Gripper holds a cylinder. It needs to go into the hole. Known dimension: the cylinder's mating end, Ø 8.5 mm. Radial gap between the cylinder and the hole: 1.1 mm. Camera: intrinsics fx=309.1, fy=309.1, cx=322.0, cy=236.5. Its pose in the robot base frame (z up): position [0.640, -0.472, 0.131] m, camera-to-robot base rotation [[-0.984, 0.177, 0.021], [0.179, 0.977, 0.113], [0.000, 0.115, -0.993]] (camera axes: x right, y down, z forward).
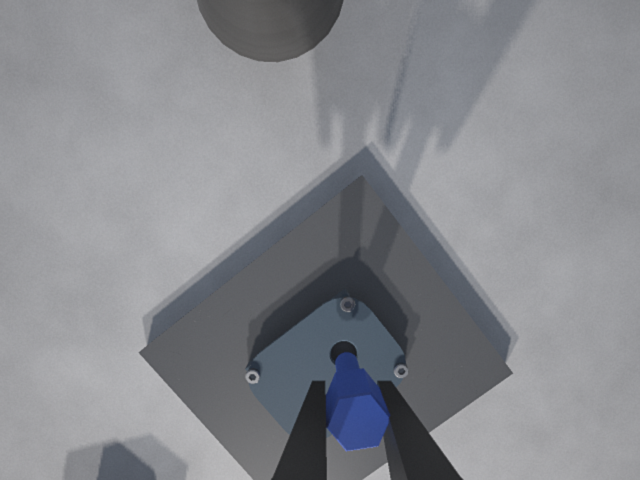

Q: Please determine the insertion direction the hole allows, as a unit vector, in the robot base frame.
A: [0.00, 0.00, -1.00]

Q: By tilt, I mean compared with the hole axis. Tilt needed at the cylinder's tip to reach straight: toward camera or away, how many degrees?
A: Toward, 3°

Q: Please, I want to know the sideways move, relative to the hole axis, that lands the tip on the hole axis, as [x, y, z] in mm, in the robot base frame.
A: [0.6, 0.5, 0.0]

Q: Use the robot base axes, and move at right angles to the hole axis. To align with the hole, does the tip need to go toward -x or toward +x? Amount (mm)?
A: +x, 0.6 mm

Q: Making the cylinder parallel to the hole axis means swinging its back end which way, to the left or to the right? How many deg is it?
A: Left, 1 degree

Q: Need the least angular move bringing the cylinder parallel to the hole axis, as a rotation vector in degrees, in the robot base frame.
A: [-3, 2, 0]
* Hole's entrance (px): (343, 354)
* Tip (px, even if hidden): (346, 362)
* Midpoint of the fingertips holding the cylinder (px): (351, 386)
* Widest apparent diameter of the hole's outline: 27 px
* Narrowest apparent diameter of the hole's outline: 25 px
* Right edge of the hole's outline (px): (357, 352)
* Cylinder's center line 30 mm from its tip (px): (356, 411)
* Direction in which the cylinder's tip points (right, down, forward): [-0.02, -0.05, 1.00]
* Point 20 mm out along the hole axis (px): (347, 383)
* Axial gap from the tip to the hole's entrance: 7.4 mm
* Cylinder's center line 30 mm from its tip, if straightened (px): (354, 418)
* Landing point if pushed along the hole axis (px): (344, 352)
